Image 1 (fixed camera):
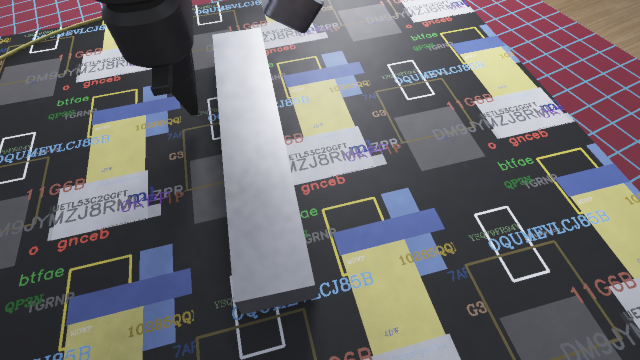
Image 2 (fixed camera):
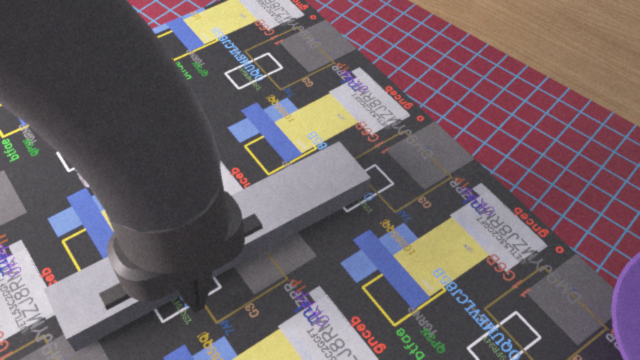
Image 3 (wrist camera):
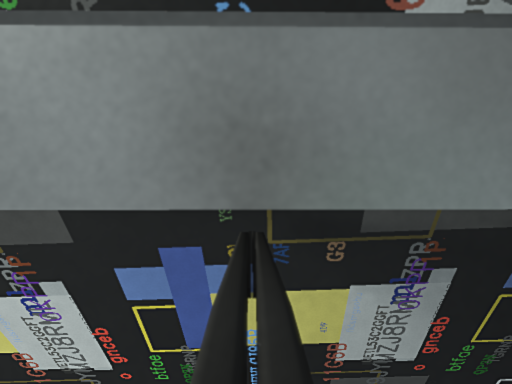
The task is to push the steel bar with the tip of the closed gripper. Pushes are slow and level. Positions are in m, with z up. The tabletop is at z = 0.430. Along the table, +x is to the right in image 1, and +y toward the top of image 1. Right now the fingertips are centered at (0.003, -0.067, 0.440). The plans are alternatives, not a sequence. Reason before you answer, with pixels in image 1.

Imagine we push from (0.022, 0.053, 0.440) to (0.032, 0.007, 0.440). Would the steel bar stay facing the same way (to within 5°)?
Center of mass: (253, 138)
Path: (237, 26) to (241, 55)
The line of the push goes through the center of mass.
That leaves almost no lever to turn it.
Answer: Yes

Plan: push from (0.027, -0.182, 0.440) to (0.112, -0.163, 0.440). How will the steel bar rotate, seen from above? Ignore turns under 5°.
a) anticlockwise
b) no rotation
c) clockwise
Center of mass: (253, 138)
Path: (196, 242) to (332, 215)
Looking along the push, its line passes 0.078 m right of the center of mass.
Pushing on the right turns it counterclockwise.
Answer: a

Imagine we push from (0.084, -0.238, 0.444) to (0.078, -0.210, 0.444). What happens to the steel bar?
Center of mass: (253, 138)
Path: (282, 335) to (274, 284)
The line of the push goes through the center of mass.
That leaves almost no lever to turn it.
Answer: It slides along with almost no turn.

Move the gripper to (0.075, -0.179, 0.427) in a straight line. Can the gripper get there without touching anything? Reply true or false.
Path of the gripper's tip: (194, 112) to (276, 246)
Height above the table: 0.010 m to -0.003 m
After 0.043 m, a finger hits the steel bar at (221, 140).
Answer: false
